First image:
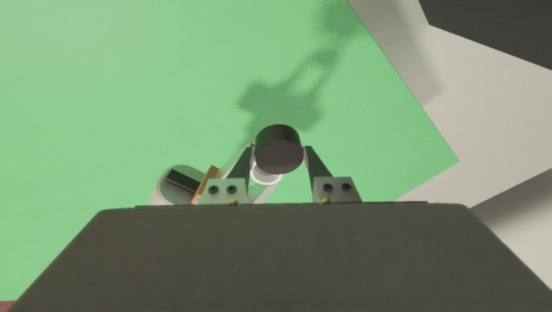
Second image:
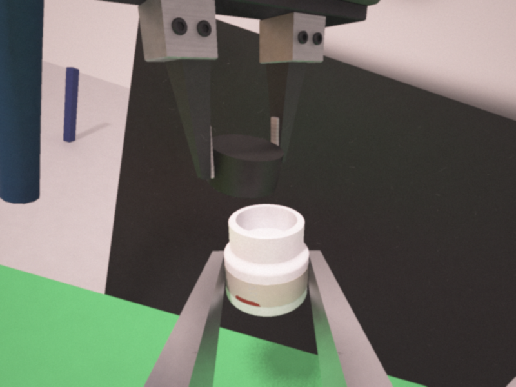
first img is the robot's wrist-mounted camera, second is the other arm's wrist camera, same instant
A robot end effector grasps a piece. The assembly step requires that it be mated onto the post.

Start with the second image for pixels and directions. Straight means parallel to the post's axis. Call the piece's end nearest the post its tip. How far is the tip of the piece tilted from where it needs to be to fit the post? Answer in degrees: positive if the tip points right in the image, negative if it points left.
-10°
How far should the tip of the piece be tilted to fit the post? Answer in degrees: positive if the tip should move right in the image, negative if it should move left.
+10°
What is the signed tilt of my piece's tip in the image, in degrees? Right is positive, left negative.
-10°
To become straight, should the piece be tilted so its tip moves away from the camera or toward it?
It should be tilted so its tip moves toward the camera.
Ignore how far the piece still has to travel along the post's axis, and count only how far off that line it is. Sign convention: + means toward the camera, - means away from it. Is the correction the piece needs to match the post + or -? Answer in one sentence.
The correction is +.
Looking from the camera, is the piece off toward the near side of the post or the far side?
Far side
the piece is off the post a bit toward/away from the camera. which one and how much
away, 30 mm
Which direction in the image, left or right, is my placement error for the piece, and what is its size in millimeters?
Left, 10 mm
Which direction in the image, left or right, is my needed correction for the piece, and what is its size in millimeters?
Right, 10 mm
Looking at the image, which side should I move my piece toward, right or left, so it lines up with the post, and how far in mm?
Right, 10 mm
